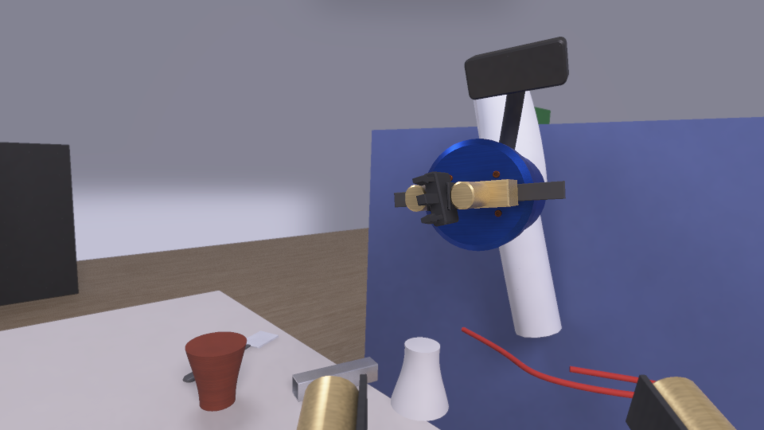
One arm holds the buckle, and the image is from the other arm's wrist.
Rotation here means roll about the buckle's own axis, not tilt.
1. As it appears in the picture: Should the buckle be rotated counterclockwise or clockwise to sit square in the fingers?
Clockwise
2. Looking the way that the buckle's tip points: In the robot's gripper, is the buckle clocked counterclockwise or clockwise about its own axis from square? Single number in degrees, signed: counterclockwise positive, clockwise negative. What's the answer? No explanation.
-10
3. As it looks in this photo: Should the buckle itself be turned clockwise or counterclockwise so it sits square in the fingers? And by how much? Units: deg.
10° clockwise
